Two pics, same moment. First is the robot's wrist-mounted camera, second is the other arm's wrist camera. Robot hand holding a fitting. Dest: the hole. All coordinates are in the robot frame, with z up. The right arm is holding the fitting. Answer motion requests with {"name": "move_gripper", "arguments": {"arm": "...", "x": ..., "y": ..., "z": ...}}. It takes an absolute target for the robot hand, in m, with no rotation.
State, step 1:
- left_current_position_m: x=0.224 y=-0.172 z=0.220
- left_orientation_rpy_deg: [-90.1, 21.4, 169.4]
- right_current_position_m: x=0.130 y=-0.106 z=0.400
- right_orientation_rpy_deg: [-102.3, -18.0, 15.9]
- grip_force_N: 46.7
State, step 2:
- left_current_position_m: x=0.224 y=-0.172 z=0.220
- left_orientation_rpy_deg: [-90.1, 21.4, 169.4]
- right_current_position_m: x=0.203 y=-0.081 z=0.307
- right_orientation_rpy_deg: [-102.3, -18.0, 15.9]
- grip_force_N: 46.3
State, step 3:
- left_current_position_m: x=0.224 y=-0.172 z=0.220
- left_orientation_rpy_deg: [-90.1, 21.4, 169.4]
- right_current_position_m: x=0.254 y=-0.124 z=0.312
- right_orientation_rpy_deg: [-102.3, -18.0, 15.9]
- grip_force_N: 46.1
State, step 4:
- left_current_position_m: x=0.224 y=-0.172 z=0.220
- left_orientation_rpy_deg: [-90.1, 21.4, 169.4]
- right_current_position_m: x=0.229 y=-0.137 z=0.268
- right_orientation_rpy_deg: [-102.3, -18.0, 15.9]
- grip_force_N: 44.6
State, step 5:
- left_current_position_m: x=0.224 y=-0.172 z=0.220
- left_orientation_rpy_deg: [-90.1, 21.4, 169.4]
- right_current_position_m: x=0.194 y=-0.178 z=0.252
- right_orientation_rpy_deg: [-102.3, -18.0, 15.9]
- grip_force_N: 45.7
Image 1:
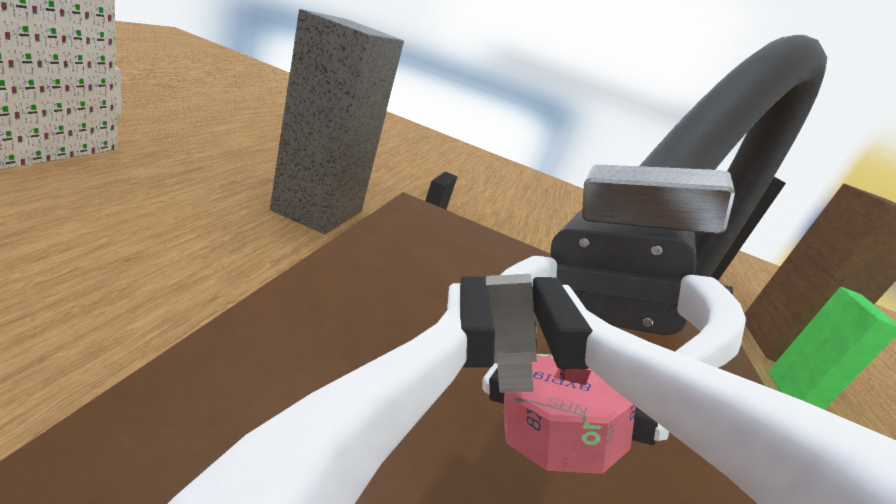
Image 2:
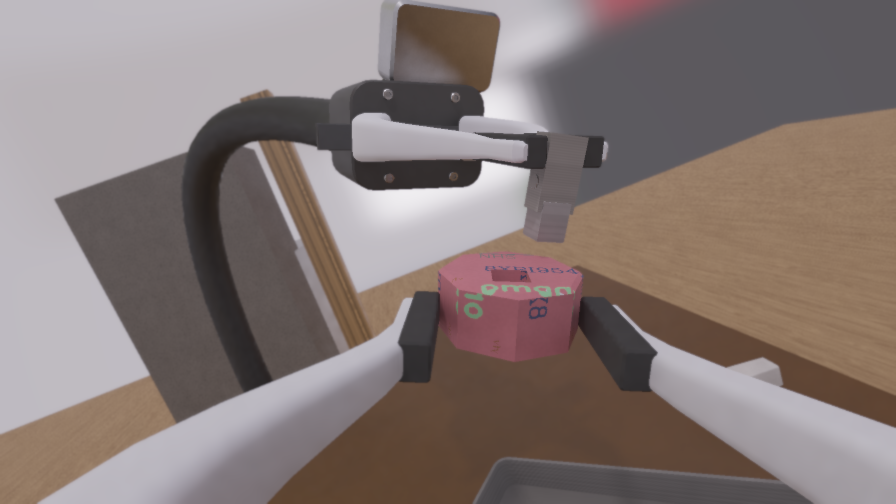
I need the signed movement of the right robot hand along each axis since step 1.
x=0.064 y=-0.072 z=-0.148
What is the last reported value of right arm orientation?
[-102.3, -18.0, 15.9]
